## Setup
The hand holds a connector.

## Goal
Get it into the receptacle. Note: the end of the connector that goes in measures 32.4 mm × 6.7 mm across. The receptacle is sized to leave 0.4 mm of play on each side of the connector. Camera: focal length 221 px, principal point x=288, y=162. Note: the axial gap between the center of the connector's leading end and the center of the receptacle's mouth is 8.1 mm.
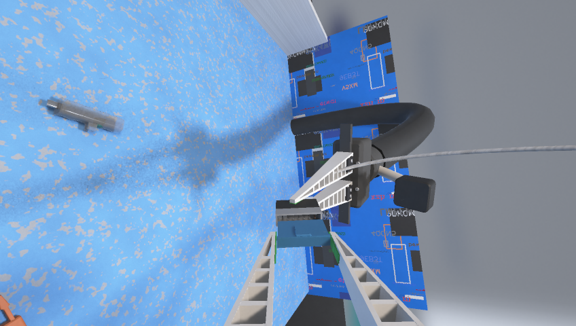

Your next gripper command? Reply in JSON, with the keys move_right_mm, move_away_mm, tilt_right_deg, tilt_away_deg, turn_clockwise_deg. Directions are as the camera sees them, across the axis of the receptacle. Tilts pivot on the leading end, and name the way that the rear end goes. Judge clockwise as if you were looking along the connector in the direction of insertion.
{"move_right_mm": -0.2, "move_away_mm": 0.0, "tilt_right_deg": 0, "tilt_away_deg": 0, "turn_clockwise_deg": 0}
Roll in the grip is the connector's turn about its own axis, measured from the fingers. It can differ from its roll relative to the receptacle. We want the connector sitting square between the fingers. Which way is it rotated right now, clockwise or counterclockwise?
Right now it's rotated counterclockwise, by 3°.
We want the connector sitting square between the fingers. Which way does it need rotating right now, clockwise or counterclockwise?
It needs rotating clockwise, by 3°.
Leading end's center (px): x=300, y=224
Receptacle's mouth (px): x=299, y=219
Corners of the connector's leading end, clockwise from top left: x=277, y=221, x=322, y=219, x=322, y=227, x=278, y=229
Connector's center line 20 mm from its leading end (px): x=303, y=239
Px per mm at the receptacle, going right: 1.3
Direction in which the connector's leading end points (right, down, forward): [-0.04, -0.20, 0.98]
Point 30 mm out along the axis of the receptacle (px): x=303, y=240
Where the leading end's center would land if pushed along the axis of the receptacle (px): x=299, y=219
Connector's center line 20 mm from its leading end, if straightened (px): x=303, y=239
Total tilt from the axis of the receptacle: 0°
